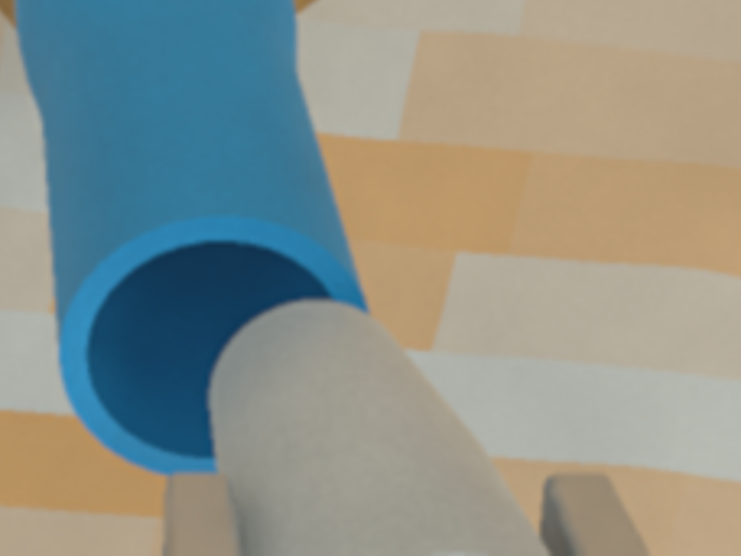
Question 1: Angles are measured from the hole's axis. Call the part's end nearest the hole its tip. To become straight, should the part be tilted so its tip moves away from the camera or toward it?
It should be tilted so its tip moves toward the camera.
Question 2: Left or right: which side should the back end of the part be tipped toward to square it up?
Left
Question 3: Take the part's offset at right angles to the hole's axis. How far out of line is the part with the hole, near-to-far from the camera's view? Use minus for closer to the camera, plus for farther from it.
+3.4 mm
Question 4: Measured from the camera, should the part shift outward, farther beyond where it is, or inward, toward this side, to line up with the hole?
Inward
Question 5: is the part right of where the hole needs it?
yes
